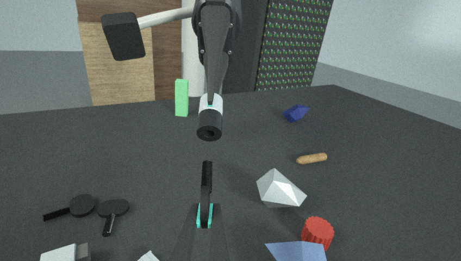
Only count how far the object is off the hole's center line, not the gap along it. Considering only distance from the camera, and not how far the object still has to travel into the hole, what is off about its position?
It is too far from the camera

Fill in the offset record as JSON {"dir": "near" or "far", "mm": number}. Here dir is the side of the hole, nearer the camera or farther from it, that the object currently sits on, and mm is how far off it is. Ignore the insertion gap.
{"dir": "far", "mm": 9}
